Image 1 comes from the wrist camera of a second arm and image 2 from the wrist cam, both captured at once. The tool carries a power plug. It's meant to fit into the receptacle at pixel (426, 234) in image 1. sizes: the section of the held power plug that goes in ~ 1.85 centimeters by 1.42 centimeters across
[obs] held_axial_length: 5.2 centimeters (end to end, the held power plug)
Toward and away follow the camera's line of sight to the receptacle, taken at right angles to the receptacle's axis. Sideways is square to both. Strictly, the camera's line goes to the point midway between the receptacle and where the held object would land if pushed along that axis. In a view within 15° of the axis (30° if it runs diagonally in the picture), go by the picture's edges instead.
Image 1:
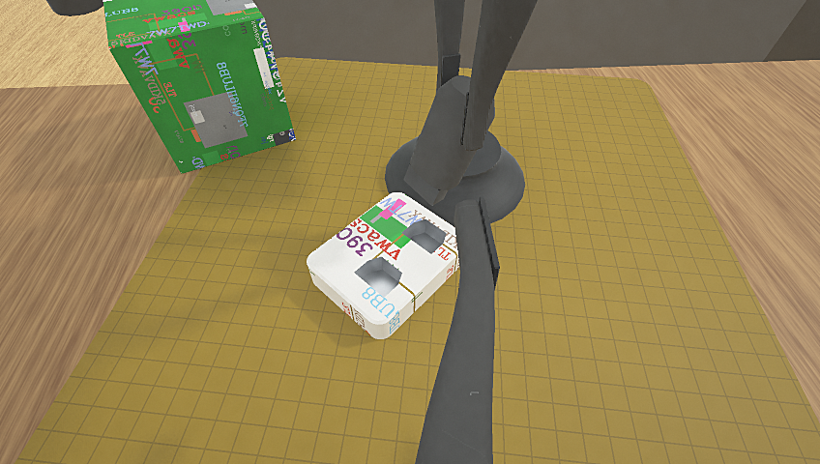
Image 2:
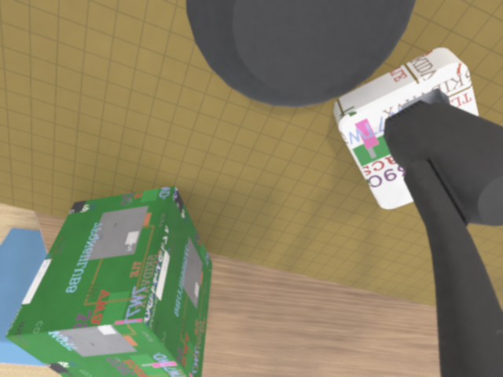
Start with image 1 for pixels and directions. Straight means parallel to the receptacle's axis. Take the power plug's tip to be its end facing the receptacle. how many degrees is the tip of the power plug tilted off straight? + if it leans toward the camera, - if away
+2°

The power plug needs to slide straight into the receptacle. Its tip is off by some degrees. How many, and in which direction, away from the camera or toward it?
2 degrees, toward the camera.

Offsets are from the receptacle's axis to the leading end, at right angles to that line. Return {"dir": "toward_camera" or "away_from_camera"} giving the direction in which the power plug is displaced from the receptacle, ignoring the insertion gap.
{"dir": "away_from_camera"}

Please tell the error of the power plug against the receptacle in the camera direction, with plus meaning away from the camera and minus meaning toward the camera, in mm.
+13.5 mm

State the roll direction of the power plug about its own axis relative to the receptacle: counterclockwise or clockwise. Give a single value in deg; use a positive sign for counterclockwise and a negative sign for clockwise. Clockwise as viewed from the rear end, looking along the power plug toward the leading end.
-2

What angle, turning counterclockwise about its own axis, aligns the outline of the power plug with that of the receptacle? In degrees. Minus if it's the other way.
2

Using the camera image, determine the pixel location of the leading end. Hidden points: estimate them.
[427, 187]

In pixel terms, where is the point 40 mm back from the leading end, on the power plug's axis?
[460, 116]

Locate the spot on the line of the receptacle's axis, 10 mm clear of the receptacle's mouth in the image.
[427, 220]

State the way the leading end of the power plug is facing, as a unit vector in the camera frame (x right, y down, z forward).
[-0.29, 0.61, 0.74]

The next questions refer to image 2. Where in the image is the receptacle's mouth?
[424, 110]

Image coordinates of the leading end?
[408, 126]

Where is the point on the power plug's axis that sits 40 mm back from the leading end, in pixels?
[481, 172]

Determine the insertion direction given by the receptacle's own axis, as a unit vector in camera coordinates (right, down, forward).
[0.00, -0.67, 0.74]

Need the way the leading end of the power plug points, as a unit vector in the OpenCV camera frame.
[-0.07, -0.45, 0.89]

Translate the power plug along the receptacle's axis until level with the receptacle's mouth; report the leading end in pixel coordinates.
[393, 101]

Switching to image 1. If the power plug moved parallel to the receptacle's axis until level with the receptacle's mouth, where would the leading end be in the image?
[425, 213]
